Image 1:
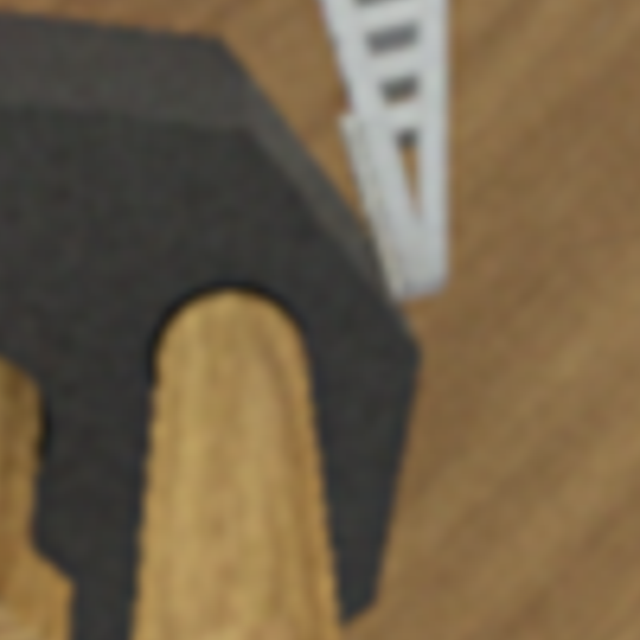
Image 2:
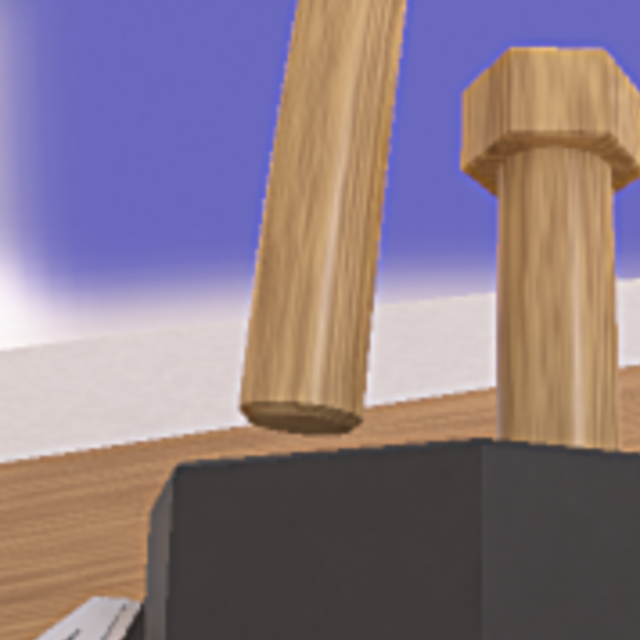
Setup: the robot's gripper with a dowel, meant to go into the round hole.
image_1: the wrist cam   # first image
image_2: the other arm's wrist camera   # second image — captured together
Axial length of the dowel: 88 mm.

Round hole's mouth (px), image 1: [229, 359]
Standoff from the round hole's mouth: 8.1 mm
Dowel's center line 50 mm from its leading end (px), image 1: [236, 585]
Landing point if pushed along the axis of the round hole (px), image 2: [296, 498]
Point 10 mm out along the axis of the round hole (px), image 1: [235, 395]
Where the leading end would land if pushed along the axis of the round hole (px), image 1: [226, 331]
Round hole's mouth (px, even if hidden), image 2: [306, 503]
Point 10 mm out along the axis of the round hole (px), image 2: [310, 415]

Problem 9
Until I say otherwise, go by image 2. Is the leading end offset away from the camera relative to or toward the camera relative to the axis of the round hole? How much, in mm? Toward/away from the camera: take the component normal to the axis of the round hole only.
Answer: Toward, 3.0 mm

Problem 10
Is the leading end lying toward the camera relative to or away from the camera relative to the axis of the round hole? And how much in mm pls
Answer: Toward, 3.0 mm

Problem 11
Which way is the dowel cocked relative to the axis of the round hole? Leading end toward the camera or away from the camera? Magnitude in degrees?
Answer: Away, 3 degrees

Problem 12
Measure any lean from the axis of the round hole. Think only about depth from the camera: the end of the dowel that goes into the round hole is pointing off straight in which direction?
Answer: Away from the camera

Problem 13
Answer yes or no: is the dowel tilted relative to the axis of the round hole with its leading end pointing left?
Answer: Yes
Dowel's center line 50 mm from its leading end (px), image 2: [347, 32]
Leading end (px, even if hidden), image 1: [232, 359]
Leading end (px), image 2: [299, 425]
